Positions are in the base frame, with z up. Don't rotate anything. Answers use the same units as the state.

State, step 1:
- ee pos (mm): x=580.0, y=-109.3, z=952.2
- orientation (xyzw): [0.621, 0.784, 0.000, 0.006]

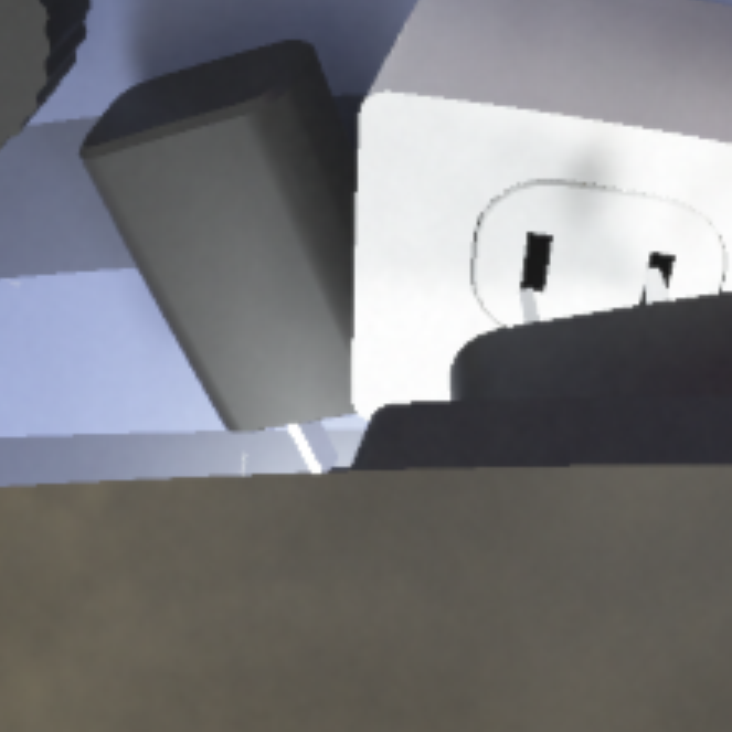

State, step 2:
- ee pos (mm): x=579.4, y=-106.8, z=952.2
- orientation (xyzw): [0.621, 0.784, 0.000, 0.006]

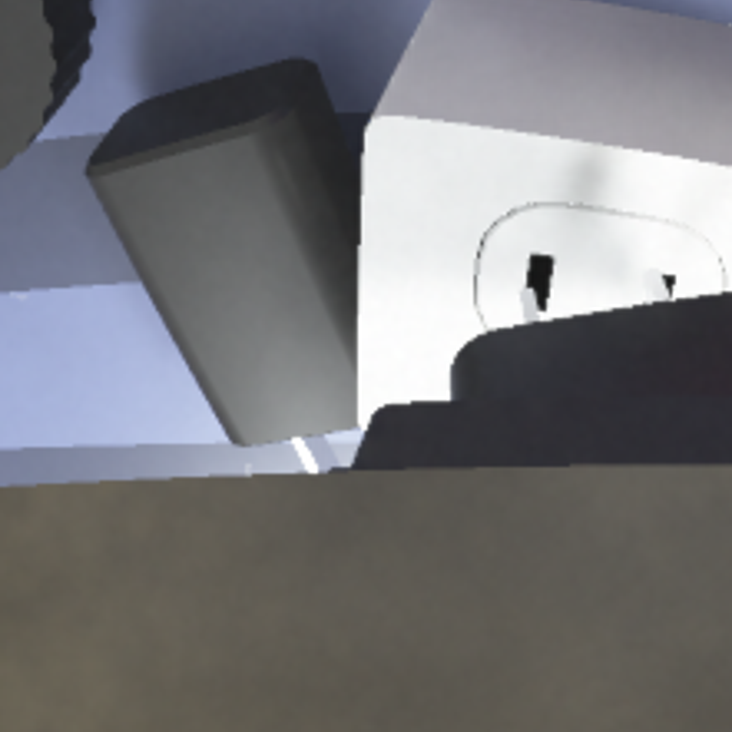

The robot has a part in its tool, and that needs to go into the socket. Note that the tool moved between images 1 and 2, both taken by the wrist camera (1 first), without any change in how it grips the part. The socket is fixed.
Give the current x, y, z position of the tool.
x=579.4, y=-106.8, z=952.2
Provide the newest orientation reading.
[0.621, 0.784, 0.000, 0.006]
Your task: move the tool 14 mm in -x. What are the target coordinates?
x=565.4, y=-106.8, z=952.2
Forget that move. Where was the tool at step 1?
x=580.0, y=-109.3, z=952.2
